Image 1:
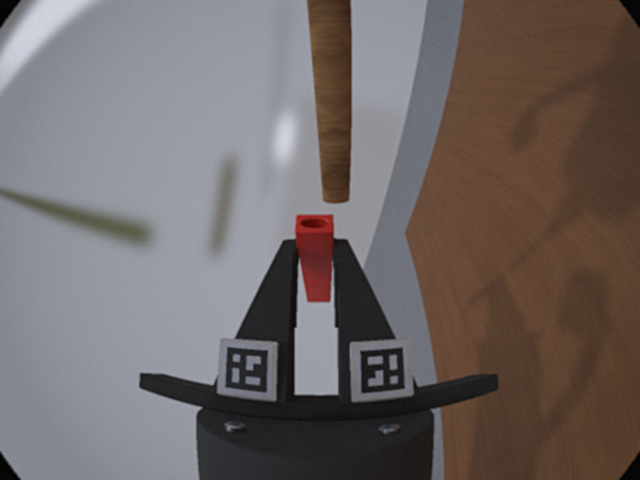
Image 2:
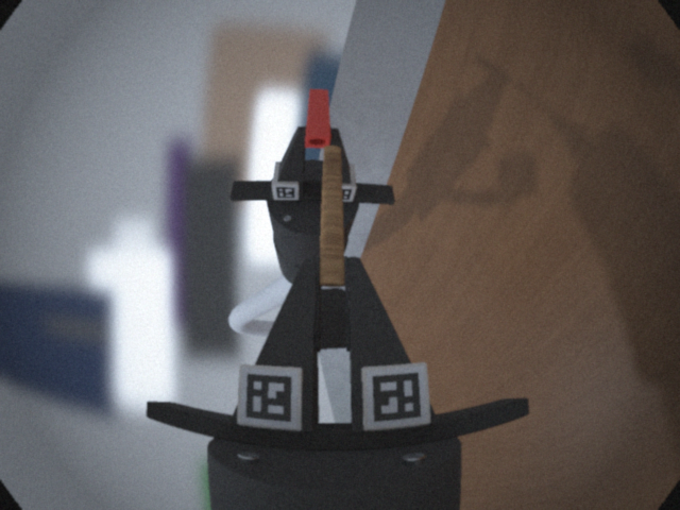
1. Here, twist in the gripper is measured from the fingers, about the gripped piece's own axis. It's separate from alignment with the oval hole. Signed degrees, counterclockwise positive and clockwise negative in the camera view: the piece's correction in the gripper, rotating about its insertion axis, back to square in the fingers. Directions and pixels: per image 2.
9°
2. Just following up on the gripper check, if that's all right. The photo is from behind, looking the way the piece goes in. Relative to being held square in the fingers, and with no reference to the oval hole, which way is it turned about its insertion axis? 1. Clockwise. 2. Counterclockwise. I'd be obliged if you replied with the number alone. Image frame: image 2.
1
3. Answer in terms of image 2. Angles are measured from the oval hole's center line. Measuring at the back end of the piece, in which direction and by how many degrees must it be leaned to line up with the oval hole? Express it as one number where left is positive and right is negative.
-2°
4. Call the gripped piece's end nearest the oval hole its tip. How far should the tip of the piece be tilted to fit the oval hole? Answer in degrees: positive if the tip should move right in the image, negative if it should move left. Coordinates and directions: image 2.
-2°
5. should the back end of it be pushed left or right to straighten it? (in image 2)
right
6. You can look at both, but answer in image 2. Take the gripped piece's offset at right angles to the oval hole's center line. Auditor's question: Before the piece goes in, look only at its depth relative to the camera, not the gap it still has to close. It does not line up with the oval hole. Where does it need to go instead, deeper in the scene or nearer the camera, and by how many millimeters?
Deeper in the scene, 2 mm
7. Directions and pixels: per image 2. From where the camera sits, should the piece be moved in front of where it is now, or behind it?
behind
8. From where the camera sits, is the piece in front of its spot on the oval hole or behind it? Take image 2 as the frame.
in front
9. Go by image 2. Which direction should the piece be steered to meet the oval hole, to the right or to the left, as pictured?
It should be steered to the left.
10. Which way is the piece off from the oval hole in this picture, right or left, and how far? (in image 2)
Right, 7 mm
